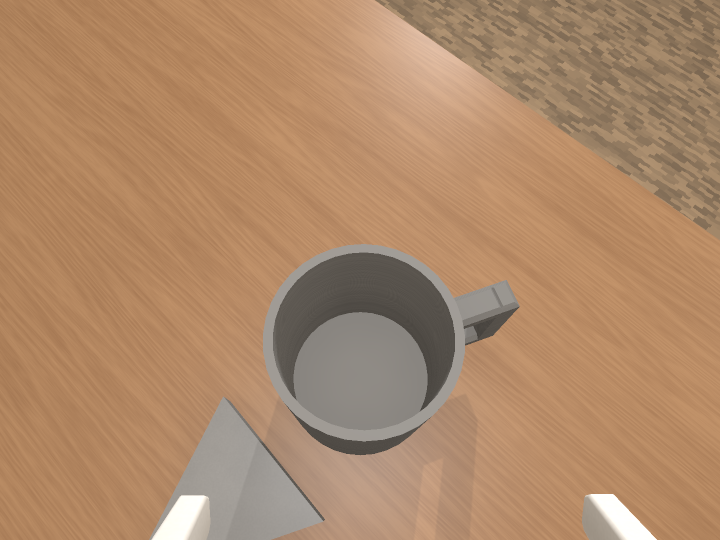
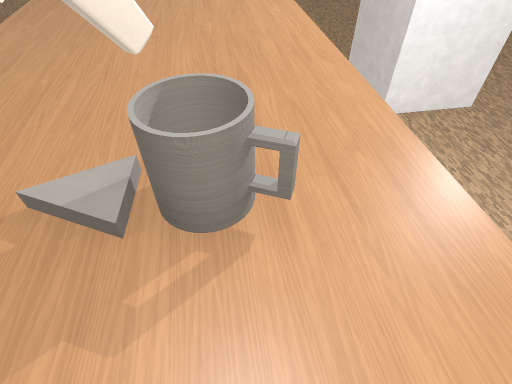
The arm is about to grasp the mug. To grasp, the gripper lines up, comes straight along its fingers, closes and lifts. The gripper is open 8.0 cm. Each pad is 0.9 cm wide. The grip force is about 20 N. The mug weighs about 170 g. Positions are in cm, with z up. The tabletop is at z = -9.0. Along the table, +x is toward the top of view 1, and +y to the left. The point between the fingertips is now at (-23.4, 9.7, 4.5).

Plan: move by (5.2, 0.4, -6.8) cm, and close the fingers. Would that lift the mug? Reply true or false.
true

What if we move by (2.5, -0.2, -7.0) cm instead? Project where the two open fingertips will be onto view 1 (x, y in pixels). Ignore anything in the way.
(272, 426) and (496, 425)

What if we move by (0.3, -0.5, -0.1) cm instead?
(236, 494) and (602, 493)
